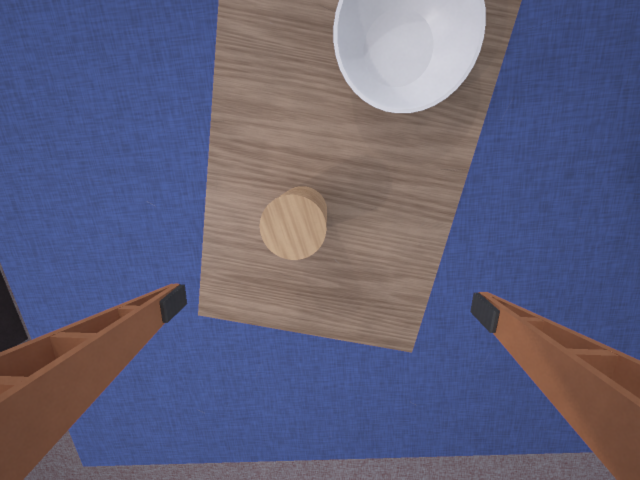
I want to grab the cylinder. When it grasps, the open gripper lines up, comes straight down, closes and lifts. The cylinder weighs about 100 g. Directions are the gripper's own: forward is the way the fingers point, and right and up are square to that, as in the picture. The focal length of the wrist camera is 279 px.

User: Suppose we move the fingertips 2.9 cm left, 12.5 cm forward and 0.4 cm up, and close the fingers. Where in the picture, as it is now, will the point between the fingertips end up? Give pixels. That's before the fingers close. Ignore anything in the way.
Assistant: (292, 220)

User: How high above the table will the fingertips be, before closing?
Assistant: 7.2 cm

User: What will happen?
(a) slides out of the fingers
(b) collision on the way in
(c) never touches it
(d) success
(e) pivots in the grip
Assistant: d
